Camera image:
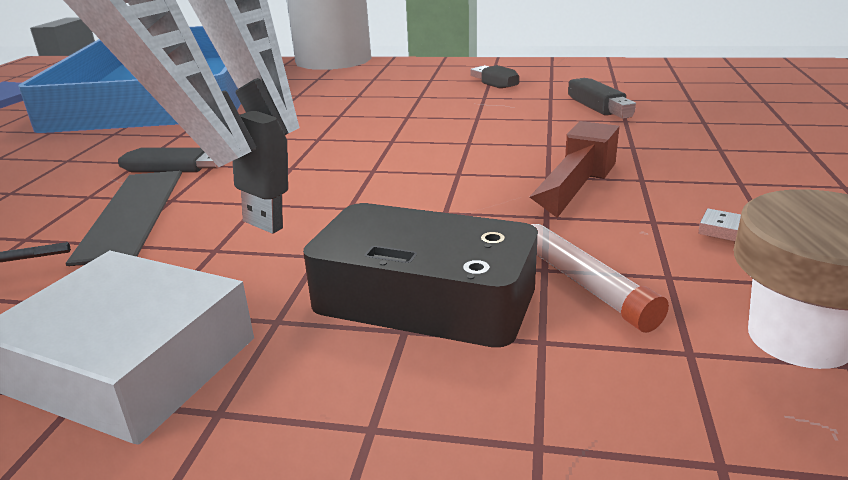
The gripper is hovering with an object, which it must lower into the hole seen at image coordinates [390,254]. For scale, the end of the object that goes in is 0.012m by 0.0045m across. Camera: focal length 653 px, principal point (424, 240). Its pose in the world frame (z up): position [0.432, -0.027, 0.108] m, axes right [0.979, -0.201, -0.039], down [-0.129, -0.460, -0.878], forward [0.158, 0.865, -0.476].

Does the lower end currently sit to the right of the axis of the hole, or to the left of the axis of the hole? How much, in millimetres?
34.7 mm left
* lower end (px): (262, 225)
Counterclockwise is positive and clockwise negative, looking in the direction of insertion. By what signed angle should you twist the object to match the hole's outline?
+11°
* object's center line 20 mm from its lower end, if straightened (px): (251, 161)
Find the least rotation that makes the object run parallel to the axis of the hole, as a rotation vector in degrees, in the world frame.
[-3, -7, 0]
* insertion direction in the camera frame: [0.04, 0.88, 0.48]
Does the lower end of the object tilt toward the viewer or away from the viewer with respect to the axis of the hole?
away
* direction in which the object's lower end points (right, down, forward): [-0.09, 0.86, 0.50]
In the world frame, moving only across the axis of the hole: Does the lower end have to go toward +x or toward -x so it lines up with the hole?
+x
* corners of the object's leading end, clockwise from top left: (242, 221), (252, 216), (283, 228), (273, 234)
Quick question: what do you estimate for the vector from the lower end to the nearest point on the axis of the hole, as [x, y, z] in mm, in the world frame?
[34.5, -22.5, 0.0]
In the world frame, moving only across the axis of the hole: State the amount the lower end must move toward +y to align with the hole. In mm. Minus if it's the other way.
-22.5
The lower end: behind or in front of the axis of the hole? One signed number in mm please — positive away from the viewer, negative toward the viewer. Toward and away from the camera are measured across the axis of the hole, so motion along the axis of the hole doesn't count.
+22.1
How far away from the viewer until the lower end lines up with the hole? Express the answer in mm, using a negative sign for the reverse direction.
-22.1
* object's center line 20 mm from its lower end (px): (260, 162)
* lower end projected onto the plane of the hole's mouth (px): (264, 233)
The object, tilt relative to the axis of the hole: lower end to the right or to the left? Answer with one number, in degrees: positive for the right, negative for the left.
-7
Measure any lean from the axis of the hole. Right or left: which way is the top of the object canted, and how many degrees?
Right, 7 degrees
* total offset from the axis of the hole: 41.2 mm
